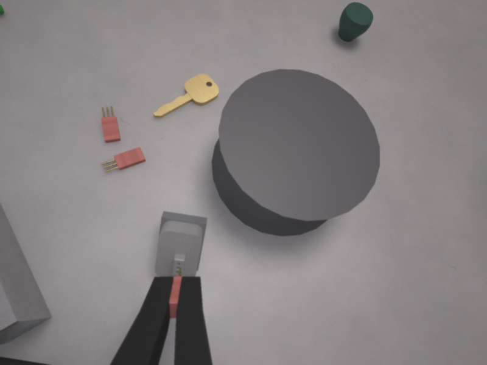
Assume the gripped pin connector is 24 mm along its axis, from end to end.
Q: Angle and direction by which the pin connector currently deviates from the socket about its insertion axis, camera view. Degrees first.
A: 9° counterclockwise

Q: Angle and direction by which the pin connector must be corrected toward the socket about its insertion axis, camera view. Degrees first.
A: 9° clockwise

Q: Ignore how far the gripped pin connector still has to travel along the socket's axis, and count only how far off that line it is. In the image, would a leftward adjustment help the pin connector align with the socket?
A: Yes

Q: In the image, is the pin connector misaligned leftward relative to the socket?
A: No

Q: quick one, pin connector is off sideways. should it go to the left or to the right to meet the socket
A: to the left

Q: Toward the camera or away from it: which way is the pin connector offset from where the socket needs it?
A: Toward

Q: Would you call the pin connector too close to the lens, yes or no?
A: Yes
